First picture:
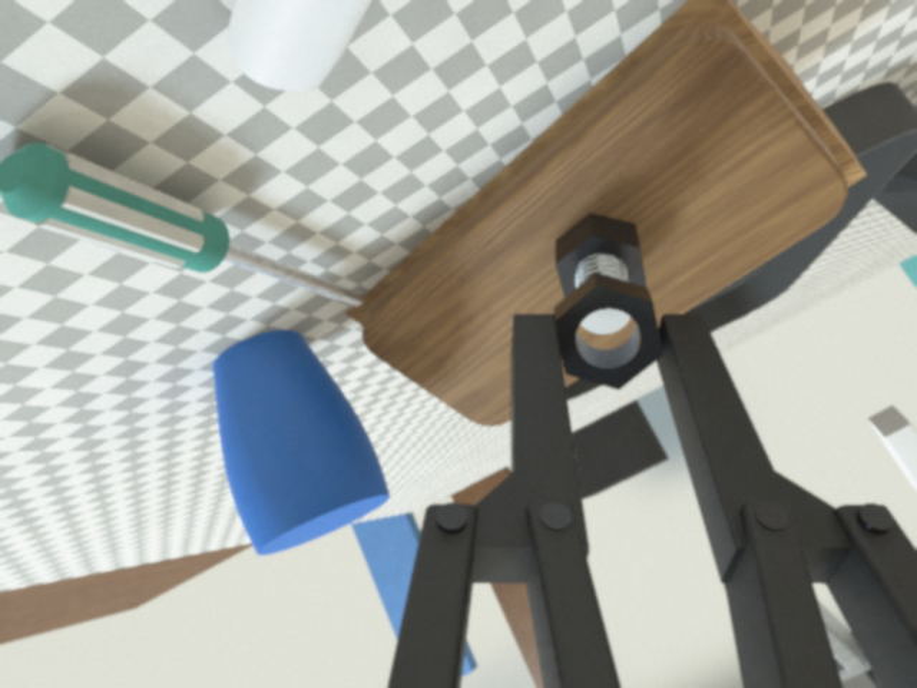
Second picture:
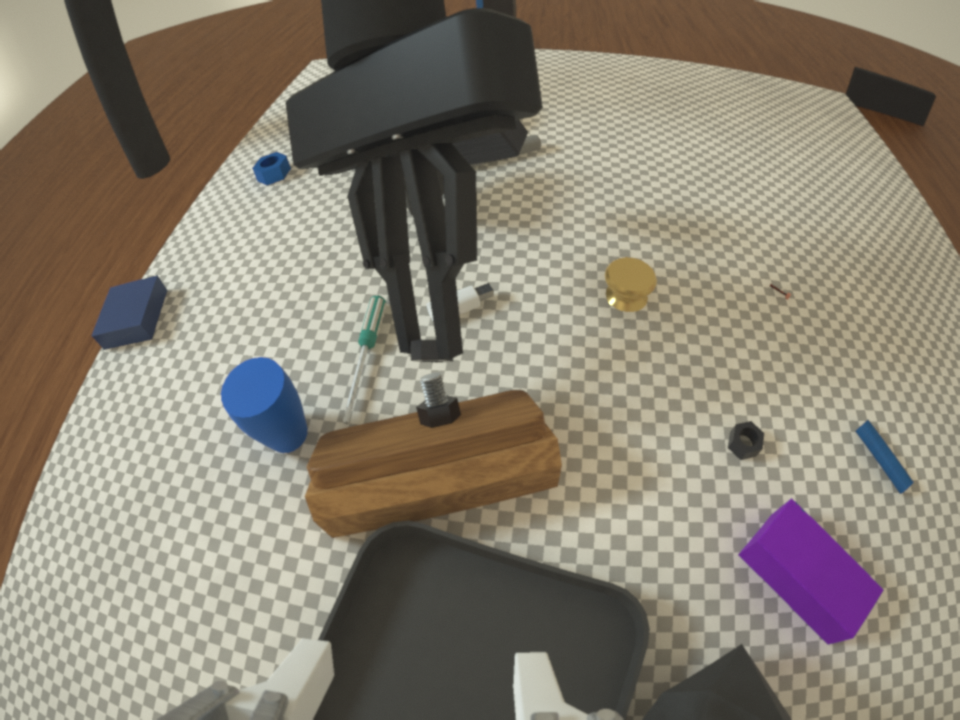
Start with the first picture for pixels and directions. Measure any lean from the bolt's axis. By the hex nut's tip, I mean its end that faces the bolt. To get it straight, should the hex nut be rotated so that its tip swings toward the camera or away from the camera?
Toward the camera

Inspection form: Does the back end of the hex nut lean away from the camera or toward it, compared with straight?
The back end leans 22° toward the camera.

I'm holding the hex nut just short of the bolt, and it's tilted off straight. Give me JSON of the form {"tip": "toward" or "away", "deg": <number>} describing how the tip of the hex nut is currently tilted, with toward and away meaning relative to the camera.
{"tip": "away", "deg": 22}

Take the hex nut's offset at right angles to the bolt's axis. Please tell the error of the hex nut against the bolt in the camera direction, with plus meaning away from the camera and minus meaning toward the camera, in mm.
-3.7 mm
